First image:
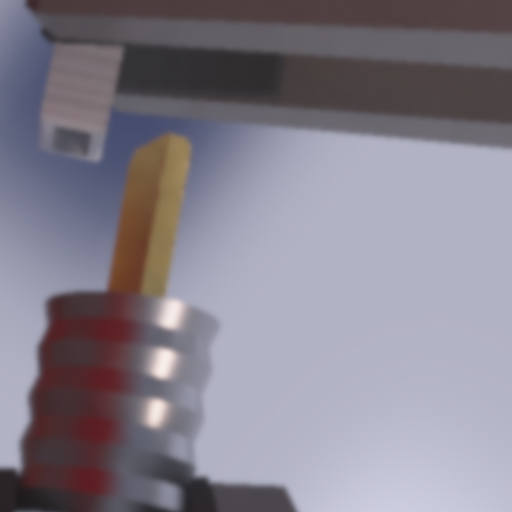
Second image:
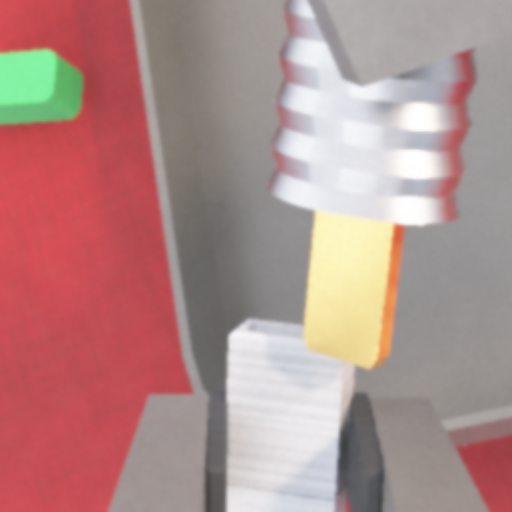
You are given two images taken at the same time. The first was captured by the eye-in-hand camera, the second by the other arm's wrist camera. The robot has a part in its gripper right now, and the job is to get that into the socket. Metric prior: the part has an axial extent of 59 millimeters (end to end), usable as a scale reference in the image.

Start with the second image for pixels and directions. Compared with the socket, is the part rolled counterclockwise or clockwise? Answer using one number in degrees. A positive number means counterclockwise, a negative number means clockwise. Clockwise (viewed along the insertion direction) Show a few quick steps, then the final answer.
Across its leading end, its midline runs from [313, 348] to [376, 366]
Matched to the socket, that would run from [308, 351] to [380, 363]
So it's rolled about 19° clockwise
So: -19
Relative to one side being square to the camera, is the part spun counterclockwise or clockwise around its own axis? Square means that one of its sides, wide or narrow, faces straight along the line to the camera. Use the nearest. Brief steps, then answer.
Across its leading end, its midline runs from [313, 348] to [376, 366]
Square to the camera, that would run from [307, 353] to [381, 361]
So it's rolled about 30° clockwise
So: Clockwise
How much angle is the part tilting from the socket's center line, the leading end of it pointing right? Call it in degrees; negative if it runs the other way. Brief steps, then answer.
Leading end at [344, 357]
20 mm back along its center line: [366, 160]
If it were straight, that would be at [356, 158]
The difference has a component of 9.8 px right
At about 10.45 px/mm, that's 9.8 / 10.45 = 0.9 mm
Its back end leans asin(0.9 / 20) = 3° that way, so its leading end points left
So: -3
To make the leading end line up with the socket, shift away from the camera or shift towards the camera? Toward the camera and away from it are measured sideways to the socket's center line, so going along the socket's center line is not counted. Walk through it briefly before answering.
The second image: leading end at [344, 357], socket at [293, 331]
The first image: leading end at [161, 144], socket at [70, 141]
Let g be the gap along the axis, d the offset away from the second image's camera, and s the offset to the right in the second image
s ≈ 5.4 mm
In the second image it looks -2.3 mm out along the axis: 0.96 g + 0.27 d - 0.01 s = -2.3
In the first image it looks 8.2 mm across the axis (right is positive): -0.97 d - 0.25 s = 8.2
Solving: g = 0.4 mm, d = -9.8 mm
So: Away
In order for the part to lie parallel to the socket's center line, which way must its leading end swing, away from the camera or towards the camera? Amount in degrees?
2° towards
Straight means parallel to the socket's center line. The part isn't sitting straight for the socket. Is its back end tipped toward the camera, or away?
Toward
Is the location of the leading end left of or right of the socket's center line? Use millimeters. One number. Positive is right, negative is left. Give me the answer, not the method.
5.4
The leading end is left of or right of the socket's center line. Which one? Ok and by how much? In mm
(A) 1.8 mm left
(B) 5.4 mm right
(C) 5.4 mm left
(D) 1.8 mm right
B
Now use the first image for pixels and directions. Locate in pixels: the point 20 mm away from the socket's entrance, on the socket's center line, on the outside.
[28, 345]
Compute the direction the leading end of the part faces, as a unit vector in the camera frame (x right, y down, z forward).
[0.17, -0.97, 0.15]
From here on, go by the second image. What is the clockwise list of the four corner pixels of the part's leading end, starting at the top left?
[307, 350], [319, 345], [381, 364], [370, 369]
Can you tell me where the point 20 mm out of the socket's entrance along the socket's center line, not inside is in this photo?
[302, 145]
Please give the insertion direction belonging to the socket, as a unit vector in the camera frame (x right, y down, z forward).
[-0.04, 0.97, 0.25]
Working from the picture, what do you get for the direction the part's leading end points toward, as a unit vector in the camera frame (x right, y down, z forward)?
[-0.08, 0.95, 0.29]
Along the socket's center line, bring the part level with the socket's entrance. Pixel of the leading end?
[344, 360]
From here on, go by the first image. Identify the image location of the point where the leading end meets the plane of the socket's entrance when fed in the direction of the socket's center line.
[162, 140]
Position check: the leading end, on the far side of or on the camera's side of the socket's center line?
Camera's side
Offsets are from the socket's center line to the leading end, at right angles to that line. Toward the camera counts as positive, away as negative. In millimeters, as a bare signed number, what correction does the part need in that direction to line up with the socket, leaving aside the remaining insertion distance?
-7.4
